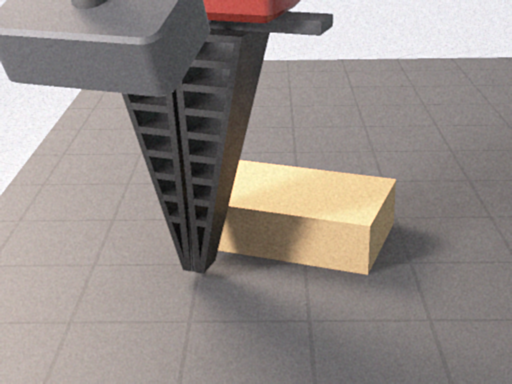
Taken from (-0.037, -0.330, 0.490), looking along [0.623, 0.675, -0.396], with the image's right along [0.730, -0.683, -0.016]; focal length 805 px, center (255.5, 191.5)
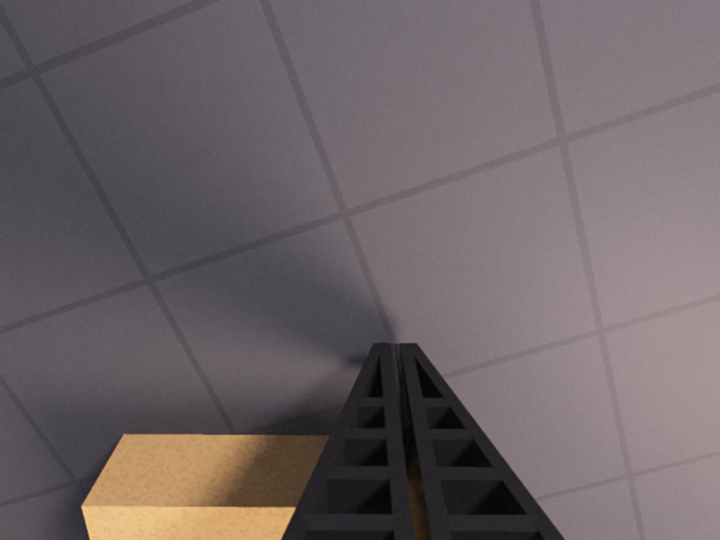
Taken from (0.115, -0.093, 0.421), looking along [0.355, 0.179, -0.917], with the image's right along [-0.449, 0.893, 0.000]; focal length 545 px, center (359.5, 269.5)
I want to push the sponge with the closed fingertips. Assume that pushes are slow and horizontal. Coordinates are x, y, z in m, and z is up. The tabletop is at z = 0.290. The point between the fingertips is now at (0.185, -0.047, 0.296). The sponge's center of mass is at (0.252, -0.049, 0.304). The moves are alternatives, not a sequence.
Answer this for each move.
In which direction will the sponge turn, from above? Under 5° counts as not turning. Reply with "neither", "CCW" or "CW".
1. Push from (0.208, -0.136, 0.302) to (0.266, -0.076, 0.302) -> CCW
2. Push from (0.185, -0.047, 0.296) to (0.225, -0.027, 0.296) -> CW
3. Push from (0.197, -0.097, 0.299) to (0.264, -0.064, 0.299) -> CCW
